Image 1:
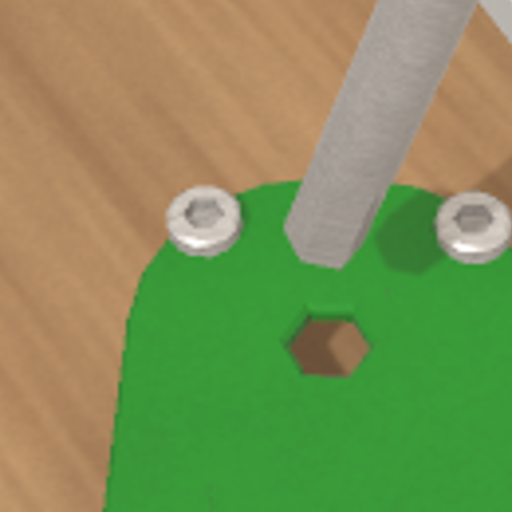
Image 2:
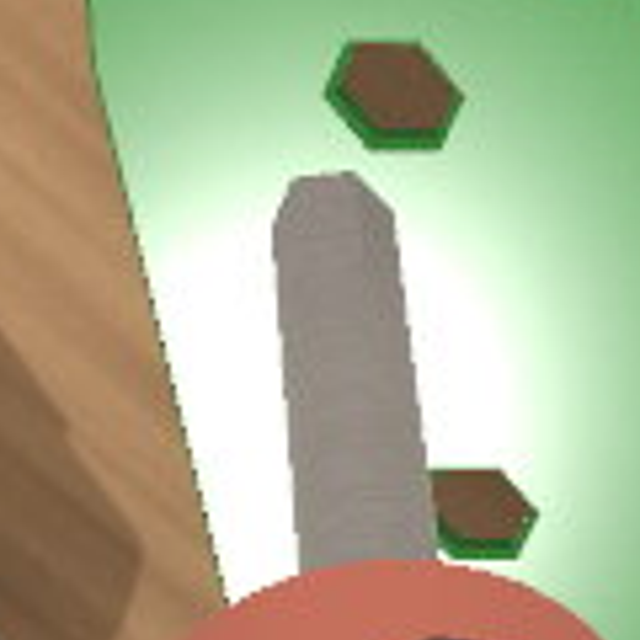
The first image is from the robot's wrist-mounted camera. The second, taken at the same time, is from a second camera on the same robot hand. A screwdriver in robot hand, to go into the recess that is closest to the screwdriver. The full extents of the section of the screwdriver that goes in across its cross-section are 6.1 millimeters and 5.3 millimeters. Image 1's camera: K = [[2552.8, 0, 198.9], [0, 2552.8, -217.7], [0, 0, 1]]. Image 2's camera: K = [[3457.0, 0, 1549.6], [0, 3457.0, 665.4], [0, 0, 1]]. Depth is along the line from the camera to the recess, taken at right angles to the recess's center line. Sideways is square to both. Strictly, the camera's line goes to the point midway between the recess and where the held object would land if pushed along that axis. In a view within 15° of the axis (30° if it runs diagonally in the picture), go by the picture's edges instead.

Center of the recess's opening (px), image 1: x=329, y=340
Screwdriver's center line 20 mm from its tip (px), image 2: x=354, y=419
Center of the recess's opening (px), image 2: x=393, y=96
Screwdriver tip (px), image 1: x=321, y=238
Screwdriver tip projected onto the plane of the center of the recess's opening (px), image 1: x=329, y=341
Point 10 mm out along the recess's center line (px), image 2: x=347, y=183
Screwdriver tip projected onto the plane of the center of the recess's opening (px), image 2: x=394, y=98
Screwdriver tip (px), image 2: x=332, y=216

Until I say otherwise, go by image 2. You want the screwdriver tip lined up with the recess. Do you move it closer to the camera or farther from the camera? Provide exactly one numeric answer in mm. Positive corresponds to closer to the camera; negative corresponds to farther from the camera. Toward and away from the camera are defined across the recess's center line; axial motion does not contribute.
0.1

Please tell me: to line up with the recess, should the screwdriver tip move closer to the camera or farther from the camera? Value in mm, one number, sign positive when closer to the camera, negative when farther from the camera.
0.1
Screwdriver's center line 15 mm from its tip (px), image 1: x=374, y=119
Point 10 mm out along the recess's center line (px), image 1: x=323, y=263
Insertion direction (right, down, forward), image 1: [0.08, 0.73, 0.68]

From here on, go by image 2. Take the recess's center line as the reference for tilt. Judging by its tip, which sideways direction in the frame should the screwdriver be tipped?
Right

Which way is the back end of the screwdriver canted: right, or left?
It's canted right.
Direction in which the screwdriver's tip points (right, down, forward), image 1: [-0.21, 0.68, 0.70]
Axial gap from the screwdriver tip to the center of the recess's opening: 13.3 mm

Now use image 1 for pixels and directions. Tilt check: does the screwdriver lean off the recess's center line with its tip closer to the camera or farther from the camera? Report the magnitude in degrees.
3° farther

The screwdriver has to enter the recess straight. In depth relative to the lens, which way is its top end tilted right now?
Toward the lens
